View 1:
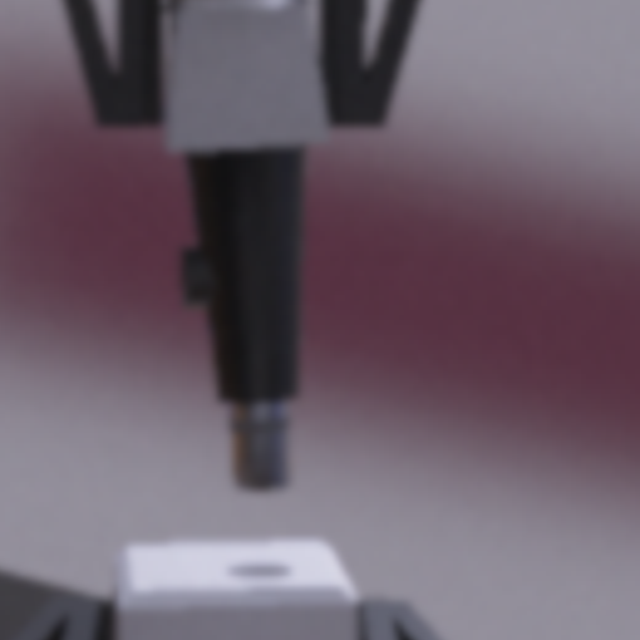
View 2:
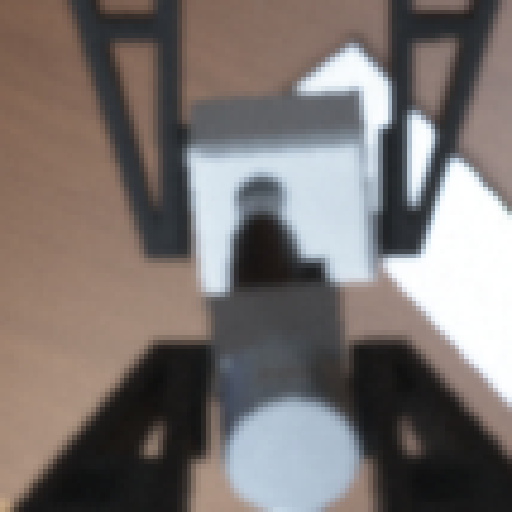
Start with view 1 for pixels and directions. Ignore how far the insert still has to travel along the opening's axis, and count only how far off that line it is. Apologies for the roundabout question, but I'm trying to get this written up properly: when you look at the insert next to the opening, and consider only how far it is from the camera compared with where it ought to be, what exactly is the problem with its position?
It's too close to the camera
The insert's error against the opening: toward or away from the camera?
Toward
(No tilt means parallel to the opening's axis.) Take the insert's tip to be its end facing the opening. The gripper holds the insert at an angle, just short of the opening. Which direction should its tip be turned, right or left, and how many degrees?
Left, 2.8 degrees
